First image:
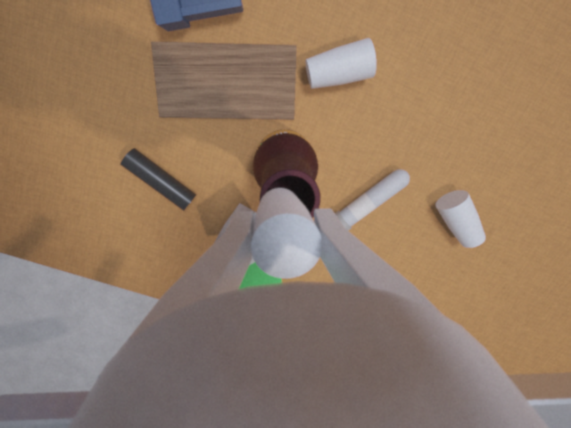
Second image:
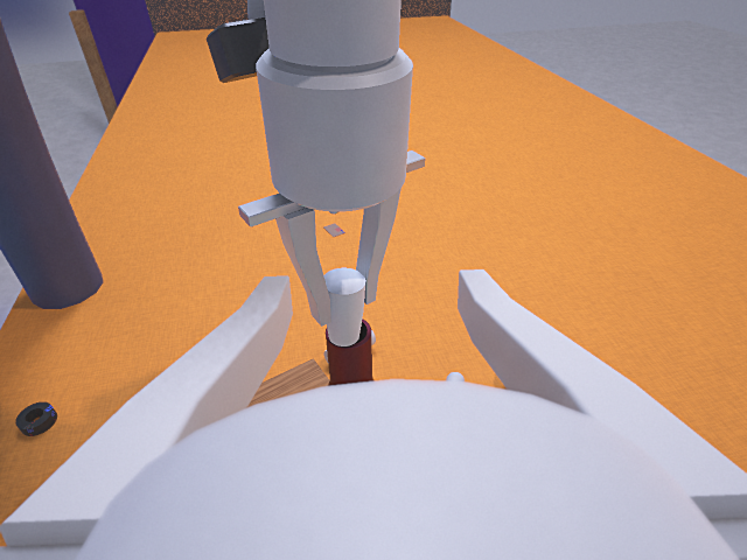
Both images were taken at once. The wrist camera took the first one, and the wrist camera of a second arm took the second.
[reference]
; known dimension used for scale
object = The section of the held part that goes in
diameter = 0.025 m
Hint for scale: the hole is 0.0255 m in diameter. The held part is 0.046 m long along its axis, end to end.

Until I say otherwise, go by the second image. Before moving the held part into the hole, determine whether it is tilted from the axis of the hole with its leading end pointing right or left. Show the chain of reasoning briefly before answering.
Leading end at [344, 335]
30 mm back along its center line: [343, 300]
If it were straight, that would be at [341, 301]
The difference has a component of 2.2 px right
At about 1.61 px/mm, that's 2.2 / 1.61 = 1.4 mm
Its back end leans asin(1.4 / 30) = 3° that way, so its leading end points left
Answer: Left
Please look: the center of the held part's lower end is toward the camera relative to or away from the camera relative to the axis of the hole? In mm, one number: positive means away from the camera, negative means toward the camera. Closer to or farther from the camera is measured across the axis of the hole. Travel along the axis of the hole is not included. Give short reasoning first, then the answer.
The second image: leading end at [344, 335], hole at [348, 331]
The first image: leading end at [279, 207], hole at [290, 199]
Let g be the gap along the axis, d the offset away from the second image's camera, and s the offset to the right in the second image
s ≈ -3.1 mm
In the second image it looks -2.7 mm out along the axis: 0.71 g + 0.71 d = -2.7
In the first image it looks 3.0 mm out along the axis: 0.3 g - 0.76 d + 0.58 s = 3.0
Solving: g = 1.8 mm, d = -5.6 mm
Answer: -5.6
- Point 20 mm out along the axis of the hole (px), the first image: [292, 213]
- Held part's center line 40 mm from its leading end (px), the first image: [285, 240]
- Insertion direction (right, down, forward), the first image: [-0.02, -0.34, 0.94]
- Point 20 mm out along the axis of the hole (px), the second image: [347, 309]
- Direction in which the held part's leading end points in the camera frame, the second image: [-0.03, 0.79, 0.61]
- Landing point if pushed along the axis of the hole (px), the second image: [344, 337]
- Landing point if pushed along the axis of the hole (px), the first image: [279, 206]
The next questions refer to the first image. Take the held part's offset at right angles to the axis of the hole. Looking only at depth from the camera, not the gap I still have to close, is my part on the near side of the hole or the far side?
It's on the far side.
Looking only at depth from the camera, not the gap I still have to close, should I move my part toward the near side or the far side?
Toward the near side.
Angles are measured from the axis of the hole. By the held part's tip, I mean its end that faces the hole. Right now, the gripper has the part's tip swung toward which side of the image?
Left
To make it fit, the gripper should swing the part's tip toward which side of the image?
Right
